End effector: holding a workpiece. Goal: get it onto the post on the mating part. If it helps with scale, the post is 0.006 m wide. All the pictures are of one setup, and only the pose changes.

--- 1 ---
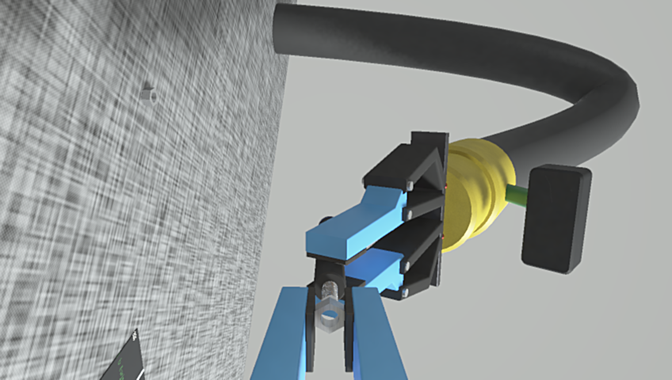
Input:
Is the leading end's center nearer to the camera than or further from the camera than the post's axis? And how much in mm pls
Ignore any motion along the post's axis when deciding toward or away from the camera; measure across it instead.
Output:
0.0 mm
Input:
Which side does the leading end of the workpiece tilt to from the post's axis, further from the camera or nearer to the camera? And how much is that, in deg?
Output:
0°
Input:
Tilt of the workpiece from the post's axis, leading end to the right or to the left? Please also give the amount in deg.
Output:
0°

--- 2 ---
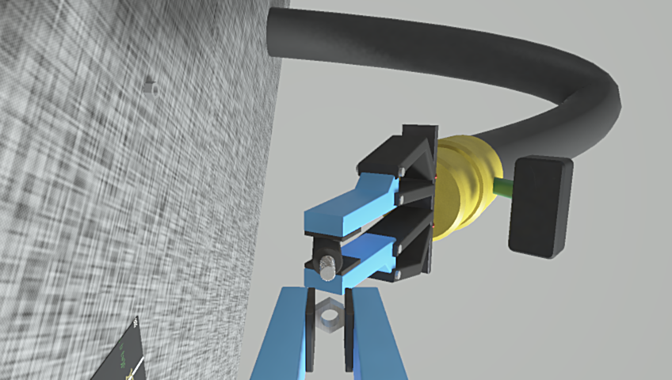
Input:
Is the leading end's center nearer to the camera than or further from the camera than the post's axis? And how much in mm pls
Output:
6.4 mm further
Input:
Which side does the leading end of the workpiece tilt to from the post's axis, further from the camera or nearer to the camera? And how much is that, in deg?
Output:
1° further
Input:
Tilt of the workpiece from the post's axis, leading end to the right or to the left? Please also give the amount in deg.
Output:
2° left

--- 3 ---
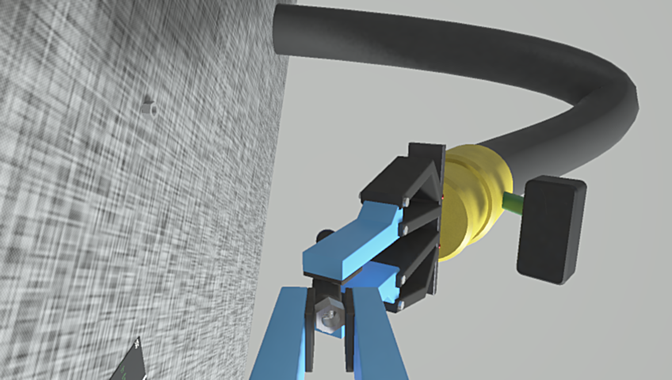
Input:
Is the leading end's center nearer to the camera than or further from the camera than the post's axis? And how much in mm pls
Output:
10.5 mm nearer
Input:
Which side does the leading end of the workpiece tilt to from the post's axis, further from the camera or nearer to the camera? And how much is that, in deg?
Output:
3° nearer
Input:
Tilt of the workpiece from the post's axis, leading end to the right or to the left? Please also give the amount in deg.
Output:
11° left

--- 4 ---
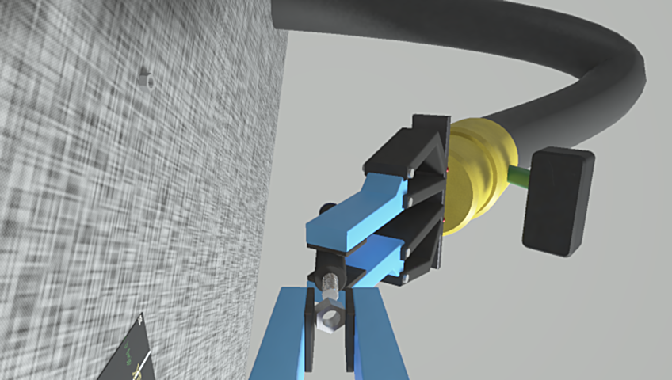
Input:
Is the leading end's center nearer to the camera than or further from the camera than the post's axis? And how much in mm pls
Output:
1.1 mm further
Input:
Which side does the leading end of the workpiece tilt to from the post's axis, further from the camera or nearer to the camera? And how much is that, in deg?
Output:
0°
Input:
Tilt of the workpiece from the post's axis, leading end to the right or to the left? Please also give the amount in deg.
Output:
15° left

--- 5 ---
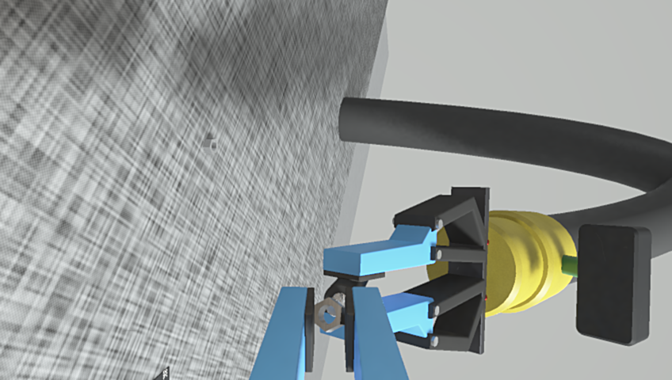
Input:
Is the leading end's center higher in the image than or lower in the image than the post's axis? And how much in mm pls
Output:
1.5 mm lower
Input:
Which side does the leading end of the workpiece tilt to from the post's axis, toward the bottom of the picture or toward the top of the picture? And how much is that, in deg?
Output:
17° down
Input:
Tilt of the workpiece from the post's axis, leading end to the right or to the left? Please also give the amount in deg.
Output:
11° right

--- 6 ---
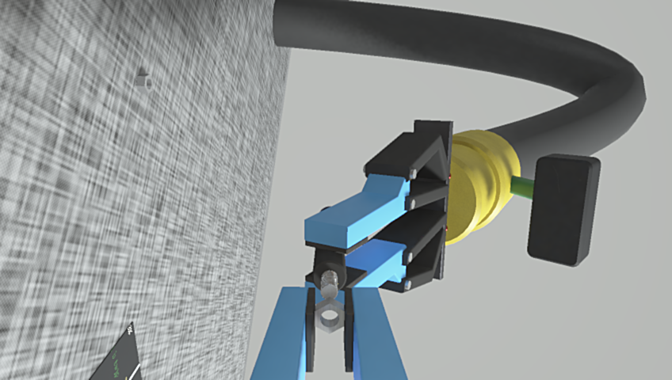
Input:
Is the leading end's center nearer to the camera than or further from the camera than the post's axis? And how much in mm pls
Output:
6.9 mm further
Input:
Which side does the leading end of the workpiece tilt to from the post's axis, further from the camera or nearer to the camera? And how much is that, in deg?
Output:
1° nearer
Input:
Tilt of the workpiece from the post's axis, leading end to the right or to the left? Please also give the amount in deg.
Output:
0°

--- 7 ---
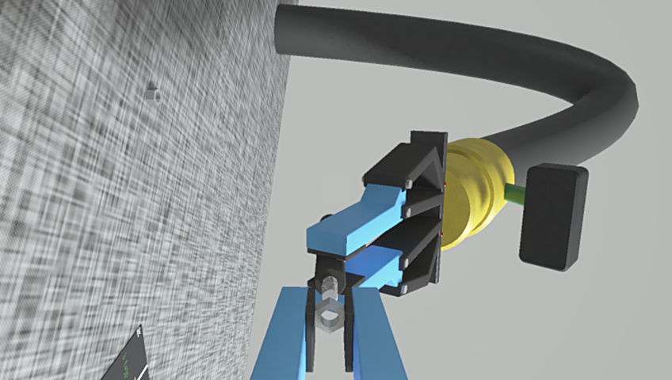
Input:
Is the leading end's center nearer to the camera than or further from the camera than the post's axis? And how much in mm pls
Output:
0.0 mm
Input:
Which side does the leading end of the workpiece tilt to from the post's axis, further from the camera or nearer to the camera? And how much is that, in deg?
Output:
0°
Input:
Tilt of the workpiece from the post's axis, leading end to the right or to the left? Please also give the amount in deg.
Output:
0°
